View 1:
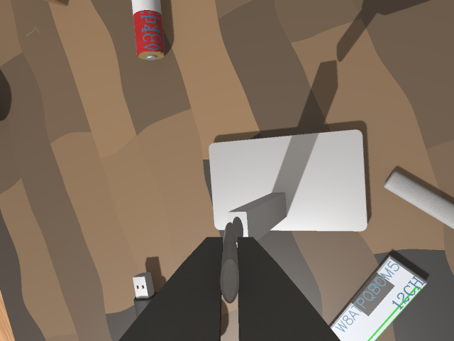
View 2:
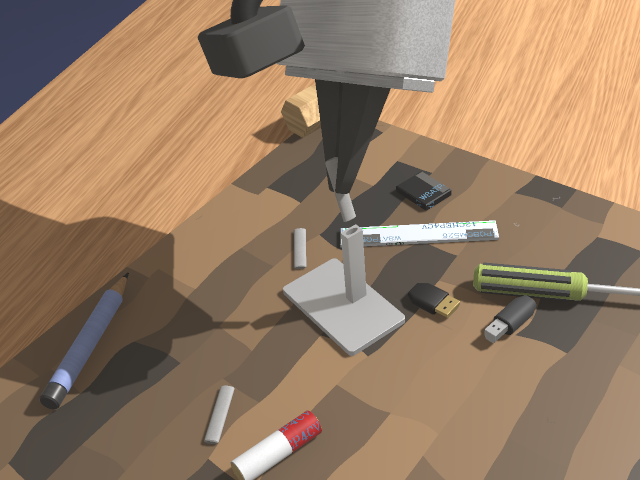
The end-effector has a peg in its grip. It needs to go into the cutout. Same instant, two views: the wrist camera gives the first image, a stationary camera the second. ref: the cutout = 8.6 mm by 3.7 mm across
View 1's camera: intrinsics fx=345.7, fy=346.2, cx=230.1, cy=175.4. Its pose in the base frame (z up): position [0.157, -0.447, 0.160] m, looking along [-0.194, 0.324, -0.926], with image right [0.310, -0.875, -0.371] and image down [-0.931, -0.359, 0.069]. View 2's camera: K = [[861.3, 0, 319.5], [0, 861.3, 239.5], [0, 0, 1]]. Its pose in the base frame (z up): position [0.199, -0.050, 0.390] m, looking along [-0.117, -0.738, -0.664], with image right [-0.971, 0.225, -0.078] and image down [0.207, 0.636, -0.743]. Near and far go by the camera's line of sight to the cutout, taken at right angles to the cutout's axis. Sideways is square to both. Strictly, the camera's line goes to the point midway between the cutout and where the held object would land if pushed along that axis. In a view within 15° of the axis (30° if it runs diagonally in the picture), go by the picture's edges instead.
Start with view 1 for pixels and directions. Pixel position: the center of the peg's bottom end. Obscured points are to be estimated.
(230, 235)

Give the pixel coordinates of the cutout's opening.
(237, 229)

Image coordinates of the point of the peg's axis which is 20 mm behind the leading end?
(229, 254)

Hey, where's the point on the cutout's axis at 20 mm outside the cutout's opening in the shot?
(211, 246)

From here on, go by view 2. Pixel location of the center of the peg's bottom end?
(350, 219)

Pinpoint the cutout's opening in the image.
(351, 231)

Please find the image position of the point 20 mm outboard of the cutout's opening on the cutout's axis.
(349, 204)

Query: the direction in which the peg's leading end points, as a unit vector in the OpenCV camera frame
[0.29, 0.88, 0.38]

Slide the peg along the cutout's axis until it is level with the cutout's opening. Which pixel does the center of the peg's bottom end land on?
(350, 230)

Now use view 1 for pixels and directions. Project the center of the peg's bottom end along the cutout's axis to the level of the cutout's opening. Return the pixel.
(239, 229)

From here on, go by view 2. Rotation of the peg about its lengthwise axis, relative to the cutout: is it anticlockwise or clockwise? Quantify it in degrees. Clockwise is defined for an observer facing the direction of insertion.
4.2° clockwise

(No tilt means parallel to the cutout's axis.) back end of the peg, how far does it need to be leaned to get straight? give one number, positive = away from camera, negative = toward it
-18.2°

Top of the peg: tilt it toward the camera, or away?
Toward

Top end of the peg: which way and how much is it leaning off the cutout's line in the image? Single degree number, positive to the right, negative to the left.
-12.3°

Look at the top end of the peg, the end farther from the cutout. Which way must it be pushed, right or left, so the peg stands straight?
Right
